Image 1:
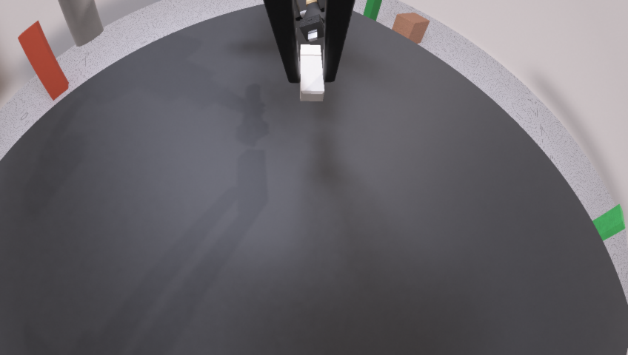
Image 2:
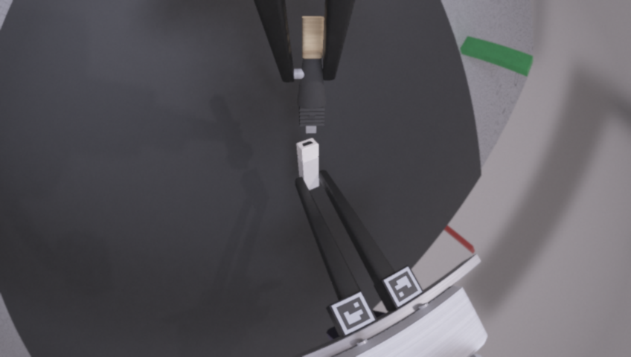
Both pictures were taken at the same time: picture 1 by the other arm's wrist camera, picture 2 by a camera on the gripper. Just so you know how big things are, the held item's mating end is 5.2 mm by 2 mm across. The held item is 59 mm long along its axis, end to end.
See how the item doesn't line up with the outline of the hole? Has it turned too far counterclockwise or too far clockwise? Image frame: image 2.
clockwise
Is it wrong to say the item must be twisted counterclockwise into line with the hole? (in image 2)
No
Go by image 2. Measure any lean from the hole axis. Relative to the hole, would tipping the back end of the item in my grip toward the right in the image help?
No
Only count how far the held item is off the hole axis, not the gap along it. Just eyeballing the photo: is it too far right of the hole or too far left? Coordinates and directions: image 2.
It's too far right.
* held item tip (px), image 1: [313, 39]
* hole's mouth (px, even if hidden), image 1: [310, 49]
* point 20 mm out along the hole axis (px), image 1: [309, 30]
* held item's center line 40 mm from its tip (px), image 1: [312, 6]
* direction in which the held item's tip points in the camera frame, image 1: [0.00, 0.94, -0.34]
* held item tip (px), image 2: [311, 132]
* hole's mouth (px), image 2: [307, 143]
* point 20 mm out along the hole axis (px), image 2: [305, 111]
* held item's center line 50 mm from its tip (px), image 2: [312, 37]
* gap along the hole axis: 7.9 mm
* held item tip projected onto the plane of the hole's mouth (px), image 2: [311, 143]
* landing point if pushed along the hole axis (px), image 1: [313, 47]
